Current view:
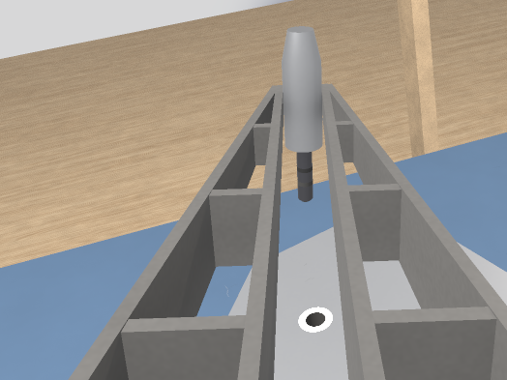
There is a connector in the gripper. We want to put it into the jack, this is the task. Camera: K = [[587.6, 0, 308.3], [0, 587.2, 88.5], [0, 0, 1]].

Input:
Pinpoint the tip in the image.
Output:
[305, 199]

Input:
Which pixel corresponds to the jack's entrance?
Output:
[315, 319]

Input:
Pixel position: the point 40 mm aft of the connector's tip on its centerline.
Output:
[300, 30]

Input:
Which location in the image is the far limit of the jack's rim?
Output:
[314, 312]

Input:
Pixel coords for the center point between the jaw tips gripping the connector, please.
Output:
[302, 93]

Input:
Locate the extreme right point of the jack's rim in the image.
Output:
[325, 317]

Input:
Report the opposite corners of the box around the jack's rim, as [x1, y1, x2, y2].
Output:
[305, 312, 325, 326]

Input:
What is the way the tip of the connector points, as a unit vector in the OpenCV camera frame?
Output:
[0.03, 0.94, 0.34]

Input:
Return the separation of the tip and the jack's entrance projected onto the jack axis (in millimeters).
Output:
15.5 mm

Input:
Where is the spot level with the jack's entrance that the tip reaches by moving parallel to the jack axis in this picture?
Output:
[315, 254]

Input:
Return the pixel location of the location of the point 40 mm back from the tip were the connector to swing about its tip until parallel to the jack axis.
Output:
[277, 32]

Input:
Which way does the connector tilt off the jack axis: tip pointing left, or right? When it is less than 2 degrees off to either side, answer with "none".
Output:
Left

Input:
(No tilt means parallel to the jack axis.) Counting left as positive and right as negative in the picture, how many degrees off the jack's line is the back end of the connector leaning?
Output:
-7°

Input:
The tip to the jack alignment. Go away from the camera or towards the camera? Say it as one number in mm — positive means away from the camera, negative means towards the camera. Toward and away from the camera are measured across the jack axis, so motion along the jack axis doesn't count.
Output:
-21.6
